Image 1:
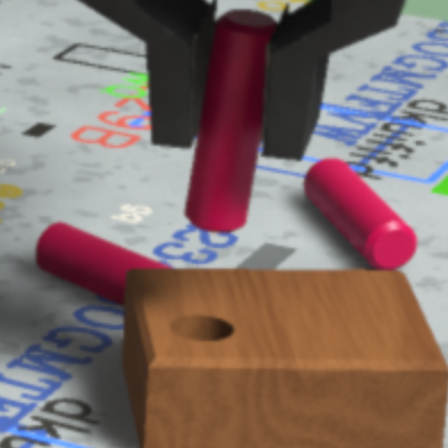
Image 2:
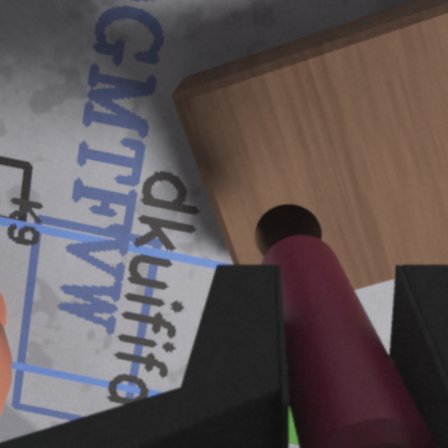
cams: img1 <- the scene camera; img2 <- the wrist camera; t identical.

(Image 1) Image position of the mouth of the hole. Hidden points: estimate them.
(202, 328)
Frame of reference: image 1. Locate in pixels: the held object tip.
(214, 223)
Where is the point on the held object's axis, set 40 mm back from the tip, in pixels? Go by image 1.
(245, 45)
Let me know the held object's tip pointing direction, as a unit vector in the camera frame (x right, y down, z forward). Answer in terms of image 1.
[-0.06, 0.91, 0.41]
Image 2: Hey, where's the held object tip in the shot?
(297, 268)
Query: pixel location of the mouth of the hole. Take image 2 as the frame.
(288, 235)
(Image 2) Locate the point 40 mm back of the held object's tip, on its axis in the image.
(362, 440)
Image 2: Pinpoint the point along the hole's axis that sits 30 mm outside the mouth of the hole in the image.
(297, 311)
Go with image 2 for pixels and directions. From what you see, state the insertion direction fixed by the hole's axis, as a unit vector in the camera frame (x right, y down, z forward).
[0.05, -0.28, 0.96]
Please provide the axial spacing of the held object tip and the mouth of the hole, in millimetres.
23 mm
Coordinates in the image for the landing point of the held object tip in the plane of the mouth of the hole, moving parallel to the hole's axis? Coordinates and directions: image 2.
(290, 217)
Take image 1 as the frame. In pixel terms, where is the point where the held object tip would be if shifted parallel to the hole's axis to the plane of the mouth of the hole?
(207, 321)
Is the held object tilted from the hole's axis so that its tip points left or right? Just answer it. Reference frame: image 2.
left
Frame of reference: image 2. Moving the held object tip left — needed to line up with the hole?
yes
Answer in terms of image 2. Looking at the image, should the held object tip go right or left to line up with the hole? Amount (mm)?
left, 1 mm
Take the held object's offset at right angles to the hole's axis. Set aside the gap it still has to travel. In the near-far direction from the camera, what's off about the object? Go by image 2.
It's too near the camera.
